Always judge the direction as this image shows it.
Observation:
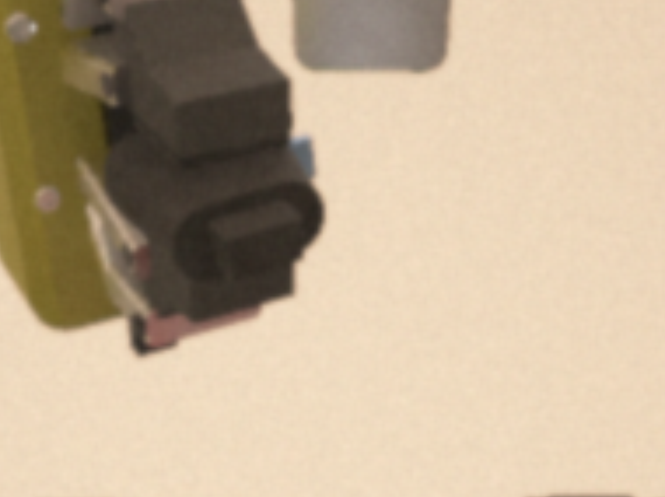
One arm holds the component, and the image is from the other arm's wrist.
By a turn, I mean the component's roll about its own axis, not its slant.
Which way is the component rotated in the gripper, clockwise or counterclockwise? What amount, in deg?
6 degrees counterclockwise
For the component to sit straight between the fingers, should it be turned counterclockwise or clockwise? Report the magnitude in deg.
6 degrees clockwise
